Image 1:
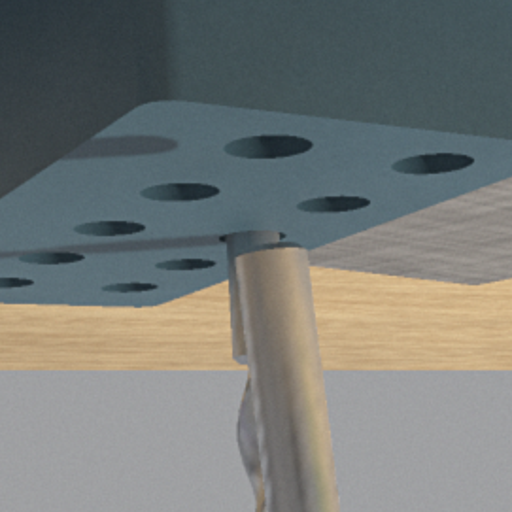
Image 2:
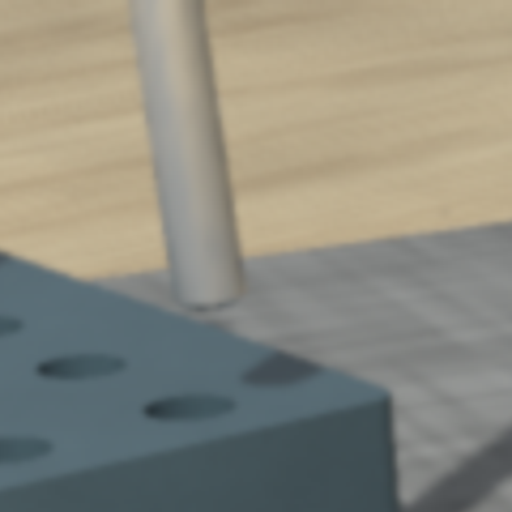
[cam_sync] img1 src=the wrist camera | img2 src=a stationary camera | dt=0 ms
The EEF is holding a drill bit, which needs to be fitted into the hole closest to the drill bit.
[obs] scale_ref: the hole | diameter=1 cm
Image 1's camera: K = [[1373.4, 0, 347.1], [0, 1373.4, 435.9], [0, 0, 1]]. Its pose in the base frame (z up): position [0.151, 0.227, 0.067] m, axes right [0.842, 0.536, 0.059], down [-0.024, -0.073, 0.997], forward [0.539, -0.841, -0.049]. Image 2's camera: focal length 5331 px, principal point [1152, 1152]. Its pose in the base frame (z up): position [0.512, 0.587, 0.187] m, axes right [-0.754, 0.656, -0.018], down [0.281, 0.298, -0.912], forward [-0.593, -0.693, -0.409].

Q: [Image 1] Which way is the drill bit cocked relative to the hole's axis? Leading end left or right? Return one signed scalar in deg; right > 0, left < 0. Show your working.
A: Leading end at [270, 247]
20 mm back along its center line: [293, 431]
If it were straight, that would be at [280, 432]
The difference has a component of 12.9 px right
At about 9.32 px/mm, that's 12.9 / 9.32 = 1.4 mm
Its tail end leans asin(1.4 / 20) = 4° that way, so its leading end points left
Answer: -4

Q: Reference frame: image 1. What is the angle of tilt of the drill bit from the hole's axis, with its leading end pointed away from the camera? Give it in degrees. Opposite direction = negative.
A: -1

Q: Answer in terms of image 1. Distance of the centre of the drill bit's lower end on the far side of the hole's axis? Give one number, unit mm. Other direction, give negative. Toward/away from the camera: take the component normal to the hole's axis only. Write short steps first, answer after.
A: Image 1: leading end at [270, 247], hole at [268, 147]
Image 2: leading end at [211, 300], hole at [189, 407]
Let g be the gap along the axis, d the offset away from image 1's camera, and s the offset to the right in image 1
s ≈ -0.4 mm
In image 1 it looks 10.6 mm out along the axis: 0.97 g + 0.26 d = 10.6
In image 2 it looks 3.3 mm across the axis (right is positive): -0.87 d - 0.5 s = 3.3
Solving: g = 11.9 mm, d = -3.6 mm
Answer: -3.6
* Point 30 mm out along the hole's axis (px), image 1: [283, 416]
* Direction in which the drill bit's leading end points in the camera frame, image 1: [-0.13, -0.99, 0.02]
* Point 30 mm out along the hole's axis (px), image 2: [163, 132]
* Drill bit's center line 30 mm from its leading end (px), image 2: [169, 24]
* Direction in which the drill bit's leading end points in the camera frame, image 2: [0.07, 0.89, 0.46]
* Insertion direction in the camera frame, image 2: [0.02, 0.91, 0.41]
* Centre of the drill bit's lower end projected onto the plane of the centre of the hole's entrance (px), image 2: [221, 409]
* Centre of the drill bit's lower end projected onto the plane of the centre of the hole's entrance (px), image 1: [263, 138]

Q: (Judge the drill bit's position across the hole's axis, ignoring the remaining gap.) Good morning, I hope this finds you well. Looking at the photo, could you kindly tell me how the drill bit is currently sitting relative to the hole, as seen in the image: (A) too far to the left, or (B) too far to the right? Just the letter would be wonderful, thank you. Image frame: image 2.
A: B
